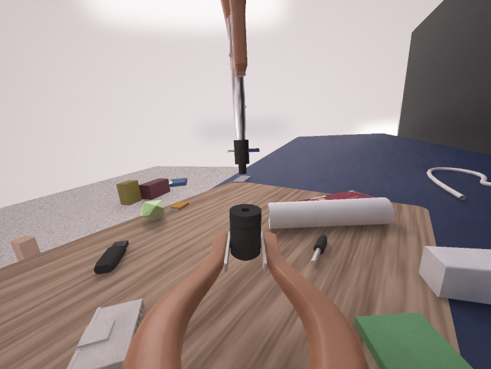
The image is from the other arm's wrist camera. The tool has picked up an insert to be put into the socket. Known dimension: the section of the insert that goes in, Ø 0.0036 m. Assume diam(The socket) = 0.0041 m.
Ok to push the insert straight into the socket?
No. Tilt the insert's back end 3 deg right and 4 deg toward the camera, pivoting on its tip. Shift the insert 1 mm right. Then slide it straight in.
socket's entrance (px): (245, 209)
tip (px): (242, 173)
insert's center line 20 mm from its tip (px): (240, 128)
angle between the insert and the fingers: 0 deg
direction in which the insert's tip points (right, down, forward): [0.05, 0.98, 0.21]
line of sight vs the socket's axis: 67 deg
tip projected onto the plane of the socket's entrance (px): (242, 209)
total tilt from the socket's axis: 5 deg
